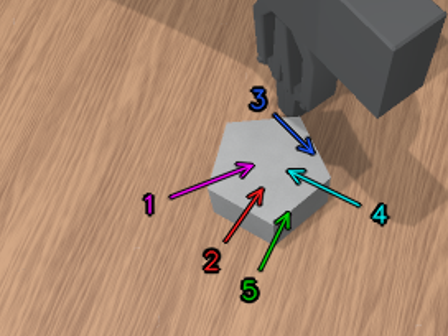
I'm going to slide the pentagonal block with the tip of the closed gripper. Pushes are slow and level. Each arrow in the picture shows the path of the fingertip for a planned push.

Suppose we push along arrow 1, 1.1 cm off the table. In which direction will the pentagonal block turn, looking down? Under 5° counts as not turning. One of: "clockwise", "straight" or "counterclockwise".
clockwise

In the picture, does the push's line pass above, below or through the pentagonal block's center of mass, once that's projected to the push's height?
Above it

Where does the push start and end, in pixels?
From (170, 197) to (251, 165)
